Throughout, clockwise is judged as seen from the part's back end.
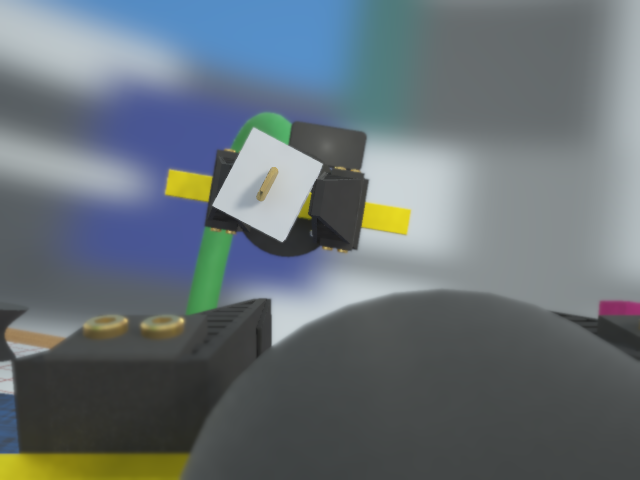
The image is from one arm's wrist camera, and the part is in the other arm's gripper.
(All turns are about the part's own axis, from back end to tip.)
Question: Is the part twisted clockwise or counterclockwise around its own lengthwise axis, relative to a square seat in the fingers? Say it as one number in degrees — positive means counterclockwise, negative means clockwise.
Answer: 18
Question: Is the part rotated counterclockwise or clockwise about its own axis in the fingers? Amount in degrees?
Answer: Counterclockwise, 18 degrees
